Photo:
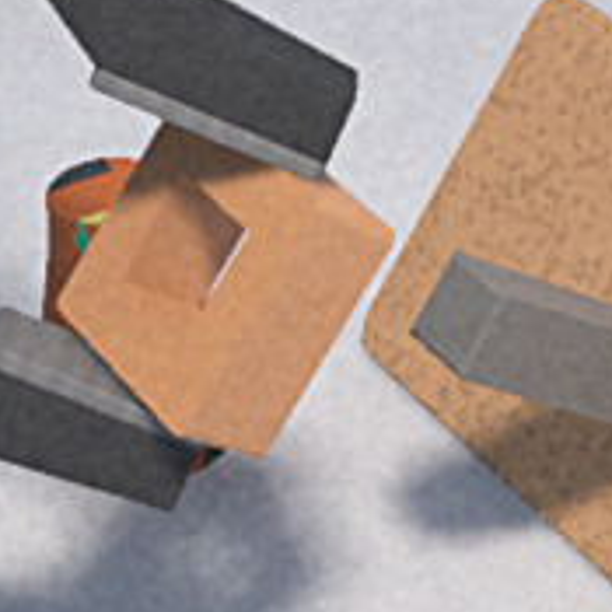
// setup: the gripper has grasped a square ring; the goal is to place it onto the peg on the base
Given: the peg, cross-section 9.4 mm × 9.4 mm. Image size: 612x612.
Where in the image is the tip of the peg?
(454, 313)
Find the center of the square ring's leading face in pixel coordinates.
(262, 286)
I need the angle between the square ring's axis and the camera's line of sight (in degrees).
48°
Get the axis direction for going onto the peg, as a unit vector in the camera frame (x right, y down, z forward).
[0.69, 0.23, 0.68]
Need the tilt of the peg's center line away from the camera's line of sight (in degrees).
46°
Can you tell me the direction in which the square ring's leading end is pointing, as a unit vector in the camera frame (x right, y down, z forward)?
[0.66, 0.27, 0.70]
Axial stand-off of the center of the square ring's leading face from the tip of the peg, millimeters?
27 mm
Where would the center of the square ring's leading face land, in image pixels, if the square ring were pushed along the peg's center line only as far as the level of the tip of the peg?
(467, 347)
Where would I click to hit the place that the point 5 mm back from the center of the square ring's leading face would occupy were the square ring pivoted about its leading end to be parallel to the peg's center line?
(220, 273)
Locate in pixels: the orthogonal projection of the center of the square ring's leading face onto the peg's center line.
(250, 249)
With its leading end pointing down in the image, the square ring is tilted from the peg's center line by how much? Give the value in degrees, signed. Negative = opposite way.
3
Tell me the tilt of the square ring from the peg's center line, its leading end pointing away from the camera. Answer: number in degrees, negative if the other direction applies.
2
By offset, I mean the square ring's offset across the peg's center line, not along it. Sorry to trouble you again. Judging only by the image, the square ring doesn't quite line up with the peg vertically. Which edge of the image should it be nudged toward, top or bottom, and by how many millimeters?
Top, 3 mm
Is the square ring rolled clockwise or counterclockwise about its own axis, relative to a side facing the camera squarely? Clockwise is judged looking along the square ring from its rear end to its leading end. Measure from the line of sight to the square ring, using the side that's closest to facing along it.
Clockwise
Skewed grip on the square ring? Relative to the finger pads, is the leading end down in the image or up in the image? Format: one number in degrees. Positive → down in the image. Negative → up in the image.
9
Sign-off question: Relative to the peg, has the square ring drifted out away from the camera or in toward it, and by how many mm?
In toward the camera, 3 mm
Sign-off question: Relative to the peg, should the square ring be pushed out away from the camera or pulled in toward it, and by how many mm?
Out away from the camera, 3 mm
